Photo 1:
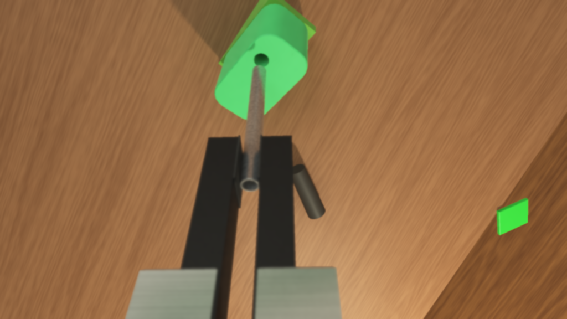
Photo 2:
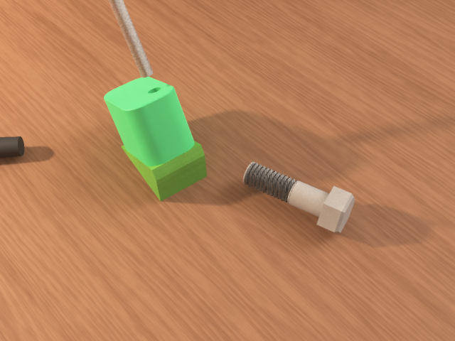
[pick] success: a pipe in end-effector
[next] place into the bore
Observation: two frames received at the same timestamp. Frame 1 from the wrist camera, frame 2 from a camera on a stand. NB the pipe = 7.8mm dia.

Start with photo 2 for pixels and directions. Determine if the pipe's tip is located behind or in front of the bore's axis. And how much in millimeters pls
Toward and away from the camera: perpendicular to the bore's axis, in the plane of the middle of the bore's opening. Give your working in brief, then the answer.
Photo 2: tip at (147, 74), bore at (154, 90)
Photo 1: tip at (259, 71), bore at (261, 60)
Let g be the gap along the axis, d the offset away from photo 2's camera, and s the offset to the right in photo 2
s ≈ -0.5 mm
In photo 2 it looks 10.2 mm out along the axis: 0.96 g + 0.28 d = 10.2
In photo 1 it looks 0.0 mm across the axis (right is positive): -0.68 d - 0.73 s = 0.0
Solving: g = 10.5 mm, d = 0.5 mm
Answer: 0.5 mm behind
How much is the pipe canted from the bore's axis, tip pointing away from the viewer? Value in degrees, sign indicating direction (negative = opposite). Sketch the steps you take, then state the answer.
If it were straight, the pipe would be seen about 75° from end-on
It's seen about 72° from end-on
Its rear end leans 75 - 72 = 3° toward the viewer, so its tip points away from the viewer
Answer: 3
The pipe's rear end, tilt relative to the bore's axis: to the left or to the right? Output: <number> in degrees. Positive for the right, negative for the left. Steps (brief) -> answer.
Tip at (147, 74)
30 mm back along its center line: (127, 28)
If it were straight, that would be at (129, 27)
The difference has a component of 1.6 px to the left
At about 1.72 px/mm, that's 1.6 / 1.72 = 0.9 mm
Its rear end leans asin(0.9 / 30) = 2° that way, so its tip points to the right
Answer: -2
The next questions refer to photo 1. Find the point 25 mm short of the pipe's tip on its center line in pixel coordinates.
(256, 99)
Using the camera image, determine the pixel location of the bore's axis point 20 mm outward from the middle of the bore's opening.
(257, 80)
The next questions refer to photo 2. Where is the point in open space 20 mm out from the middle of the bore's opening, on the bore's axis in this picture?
(142, 59)
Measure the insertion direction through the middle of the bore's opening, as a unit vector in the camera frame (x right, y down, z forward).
[0.30, 0.85, 0.44]
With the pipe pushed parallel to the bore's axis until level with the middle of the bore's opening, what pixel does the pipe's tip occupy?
(153, 90)
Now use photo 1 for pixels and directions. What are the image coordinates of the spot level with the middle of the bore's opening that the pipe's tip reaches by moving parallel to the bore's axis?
(261, 61)
